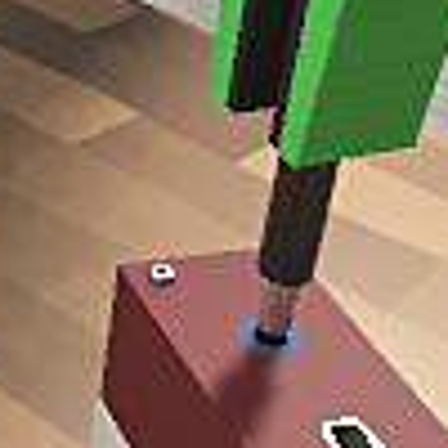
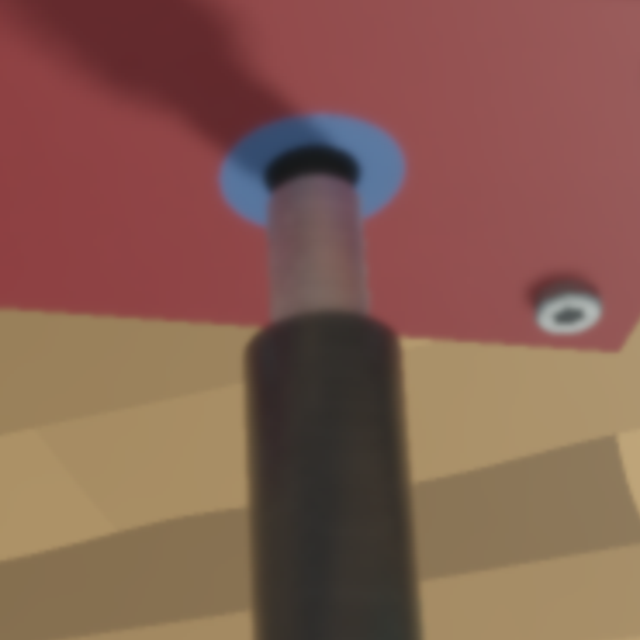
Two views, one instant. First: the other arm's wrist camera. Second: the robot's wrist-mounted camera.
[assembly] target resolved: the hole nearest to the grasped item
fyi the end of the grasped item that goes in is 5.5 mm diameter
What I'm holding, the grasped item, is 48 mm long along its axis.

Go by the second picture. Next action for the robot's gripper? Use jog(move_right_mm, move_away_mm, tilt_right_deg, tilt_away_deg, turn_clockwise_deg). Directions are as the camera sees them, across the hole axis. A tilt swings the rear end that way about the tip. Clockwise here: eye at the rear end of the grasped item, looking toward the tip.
jog(0.0, 0.0, 0, 0, 0)
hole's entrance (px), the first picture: (271, 336)
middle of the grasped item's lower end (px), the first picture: (272, 328)
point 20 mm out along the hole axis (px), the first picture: (294, 228)
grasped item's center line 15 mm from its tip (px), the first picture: (290, 248)
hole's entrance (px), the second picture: (311, 175)
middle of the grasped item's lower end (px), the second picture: (313, 195)
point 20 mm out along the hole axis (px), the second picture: (328, 474)
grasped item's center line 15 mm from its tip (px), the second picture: (325, 417)
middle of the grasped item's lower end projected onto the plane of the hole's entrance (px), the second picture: (311, 175)
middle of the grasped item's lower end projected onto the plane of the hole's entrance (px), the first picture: (271, 336)

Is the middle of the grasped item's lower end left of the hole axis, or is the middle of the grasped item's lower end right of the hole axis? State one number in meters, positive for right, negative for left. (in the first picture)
0.0000
